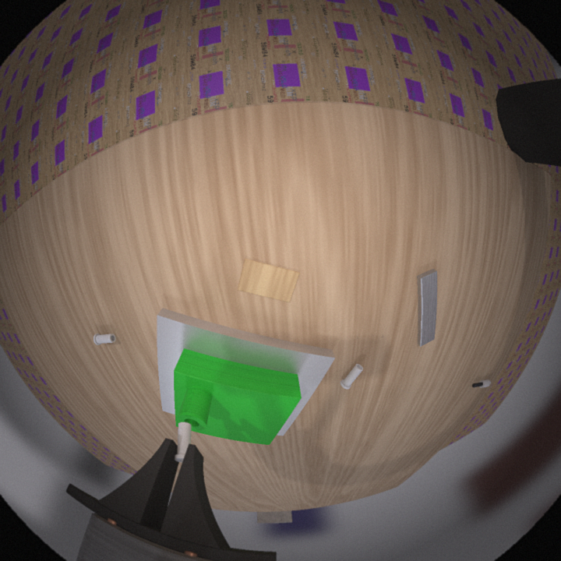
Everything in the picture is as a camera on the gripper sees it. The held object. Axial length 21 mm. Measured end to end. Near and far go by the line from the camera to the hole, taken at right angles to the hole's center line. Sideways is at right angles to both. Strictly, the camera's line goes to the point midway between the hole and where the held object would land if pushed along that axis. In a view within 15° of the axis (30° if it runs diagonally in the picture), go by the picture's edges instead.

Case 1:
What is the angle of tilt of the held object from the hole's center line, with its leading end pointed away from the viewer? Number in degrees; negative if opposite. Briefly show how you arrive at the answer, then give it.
If it were straight, the held object would be seen about 64° from end-on
It's seen about 66° from end-on
Its back end leans 66 - 64 = 2° away from the viewer, so its leading end points toward the viewer
Answer: -2
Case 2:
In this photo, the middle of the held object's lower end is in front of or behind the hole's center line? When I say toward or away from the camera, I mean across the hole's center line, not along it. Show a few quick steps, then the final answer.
Leading end at (184, 424), hole at (191, 422)
Gap along the axis ≈ 4.9 mm
Pushed straight in, it lands at (186, 417)
Its miss has a component of 3.2 px toward the viewer
Scale that way ≈ 0.77 px/mm
Offset = 3.2 / 0.77 = 4.2 mm
Answer: In front
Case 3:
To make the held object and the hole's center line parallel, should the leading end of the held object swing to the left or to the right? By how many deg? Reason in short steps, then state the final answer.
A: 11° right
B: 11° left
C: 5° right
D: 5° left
Leading end at (184, 424)
10 mm back along its center line: (184, 441)
If it were straight, that would be at (180, 440)
The difference has a component of 3.7 px to the right
At about 1.95 px/mm, that's 3.7 / 1.95 = 1.9 mm
Its back end leans asin(1.9 / 10) = 11° that way, so its leading end points to the left
Answer: A
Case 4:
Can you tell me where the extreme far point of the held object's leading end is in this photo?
(184, 427)
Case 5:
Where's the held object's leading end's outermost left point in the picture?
(178, 423)
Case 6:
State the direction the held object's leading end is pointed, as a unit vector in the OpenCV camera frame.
[-0.21, -0.47, 0.86]
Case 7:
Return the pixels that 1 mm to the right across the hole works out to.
1.8
